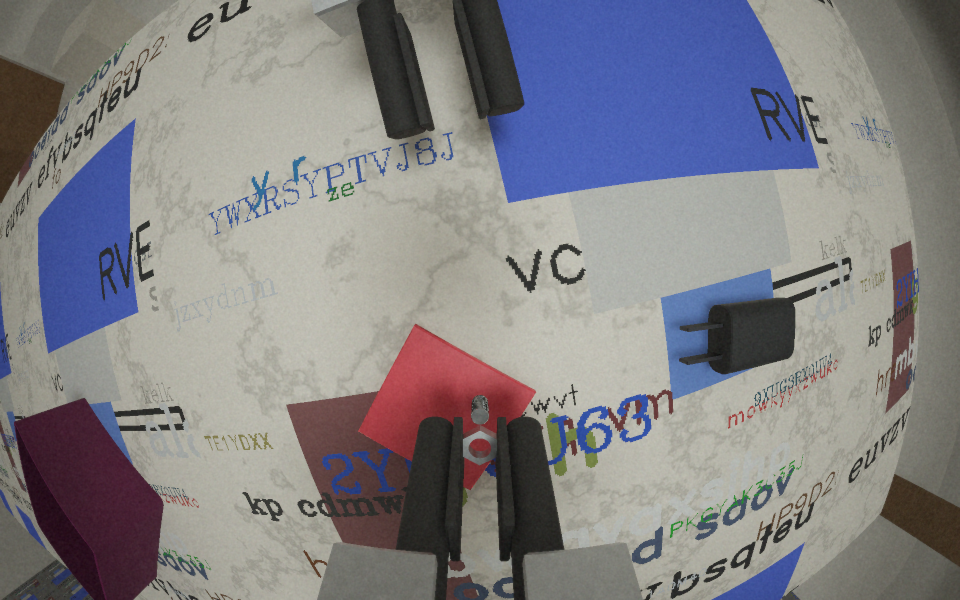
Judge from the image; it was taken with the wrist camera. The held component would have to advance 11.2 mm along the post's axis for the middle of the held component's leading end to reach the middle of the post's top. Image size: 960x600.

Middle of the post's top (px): (479, 416)
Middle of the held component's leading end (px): (480, 441)
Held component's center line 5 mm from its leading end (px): (479, 448)
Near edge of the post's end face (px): (479, 408)
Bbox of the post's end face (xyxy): [471, 408, 488, 424]
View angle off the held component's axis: 23 degrees
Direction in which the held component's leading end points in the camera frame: [0.01, 0.01, 1.00]
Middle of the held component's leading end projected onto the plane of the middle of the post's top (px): (480, 426)
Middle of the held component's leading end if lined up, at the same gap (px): (479, 430)
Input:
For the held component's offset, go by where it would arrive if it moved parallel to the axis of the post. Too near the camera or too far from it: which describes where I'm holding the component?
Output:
Too far from it.
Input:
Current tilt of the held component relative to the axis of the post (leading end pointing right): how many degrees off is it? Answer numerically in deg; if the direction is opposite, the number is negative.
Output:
1
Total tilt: 4 degrees
